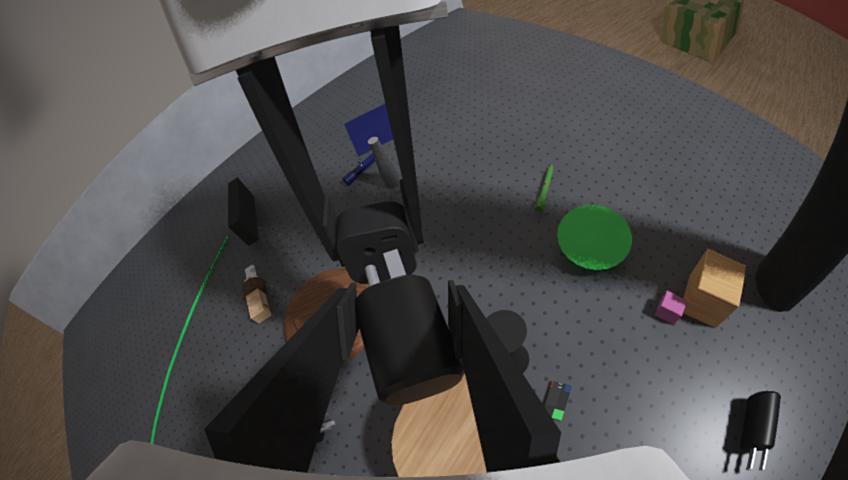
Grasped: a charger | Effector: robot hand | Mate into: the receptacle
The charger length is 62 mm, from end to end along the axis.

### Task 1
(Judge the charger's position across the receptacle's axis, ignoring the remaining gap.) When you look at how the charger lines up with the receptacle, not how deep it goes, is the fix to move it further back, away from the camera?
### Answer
Yes
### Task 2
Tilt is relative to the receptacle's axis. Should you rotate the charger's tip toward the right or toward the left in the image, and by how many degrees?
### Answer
Toward the right, 9°
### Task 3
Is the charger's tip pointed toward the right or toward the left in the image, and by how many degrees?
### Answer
Toward the left, 9°
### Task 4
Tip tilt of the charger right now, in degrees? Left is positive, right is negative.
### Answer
+9°
